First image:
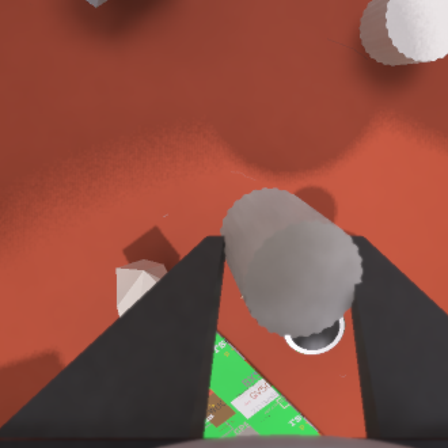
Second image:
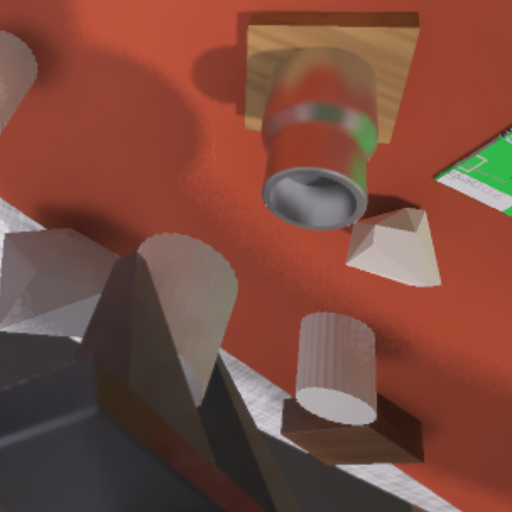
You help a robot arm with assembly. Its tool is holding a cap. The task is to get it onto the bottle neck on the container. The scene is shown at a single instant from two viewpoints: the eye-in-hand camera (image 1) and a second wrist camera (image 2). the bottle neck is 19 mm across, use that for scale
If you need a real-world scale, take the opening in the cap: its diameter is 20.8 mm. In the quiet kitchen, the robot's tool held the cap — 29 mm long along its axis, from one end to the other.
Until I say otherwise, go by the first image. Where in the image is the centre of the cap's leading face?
(267, 234)
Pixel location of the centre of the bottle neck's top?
(314, 327)
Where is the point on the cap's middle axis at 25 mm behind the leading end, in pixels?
(298, 272)
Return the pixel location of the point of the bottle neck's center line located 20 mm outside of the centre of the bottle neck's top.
(326, 371)
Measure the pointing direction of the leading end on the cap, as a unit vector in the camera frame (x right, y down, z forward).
[-0.29, -0.25, 0.92]
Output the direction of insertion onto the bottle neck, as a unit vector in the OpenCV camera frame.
[-0.08, -0.27, 0.96]
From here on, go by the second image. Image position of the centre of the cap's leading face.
(185, 272)
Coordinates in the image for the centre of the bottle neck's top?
(312, 201)
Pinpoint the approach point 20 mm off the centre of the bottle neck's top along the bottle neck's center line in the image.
(306, 285)
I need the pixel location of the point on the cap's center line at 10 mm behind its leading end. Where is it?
(172, 302)
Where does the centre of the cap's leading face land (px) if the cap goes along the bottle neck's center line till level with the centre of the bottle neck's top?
(191, 250)
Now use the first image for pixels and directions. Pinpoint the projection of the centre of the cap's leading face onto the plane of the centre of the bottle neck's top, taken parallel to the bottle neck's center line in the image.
(266, 225)
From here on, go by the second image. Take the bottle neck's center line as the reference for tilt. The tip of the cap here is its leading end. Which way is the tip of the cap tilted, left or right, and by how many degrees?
Right, 6 degrees
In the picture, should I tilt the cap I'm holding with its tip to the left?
Yes
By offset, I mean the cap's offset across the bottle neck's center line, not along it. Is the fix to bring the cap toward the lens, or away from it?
Toward the lens, 27 mm.
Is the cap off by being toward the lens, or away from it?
Away from the lens, 27 mm.
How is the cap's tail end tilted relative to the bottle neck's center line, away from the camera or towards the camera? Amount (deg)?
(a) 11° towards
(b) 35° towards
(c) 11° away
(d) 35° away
a
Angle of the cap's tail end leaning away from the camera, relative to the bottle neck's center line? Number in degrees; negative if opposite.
-11
